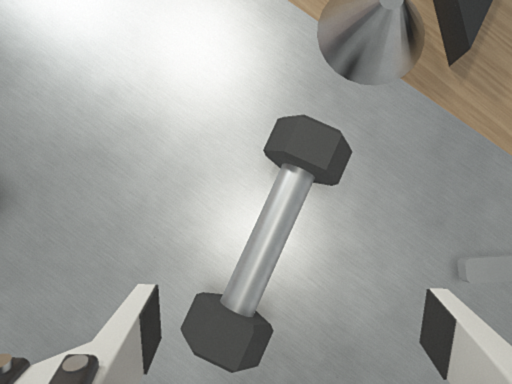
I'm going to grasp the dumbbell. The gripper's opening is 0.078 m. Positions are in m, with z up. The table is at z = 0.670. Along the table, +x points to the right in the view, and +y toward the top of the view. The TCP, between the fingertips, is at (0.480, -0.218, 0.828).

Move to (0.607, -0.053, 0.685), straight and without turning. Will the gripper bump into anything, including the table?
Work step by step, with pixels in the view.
Path of the gripper's tip: (291, 313) to (444, 35)
Height above the table: 0.158 m to 0.015 m
After 0.229 m, a finger hits the steel cone at (382, 32).
Answer: Yes
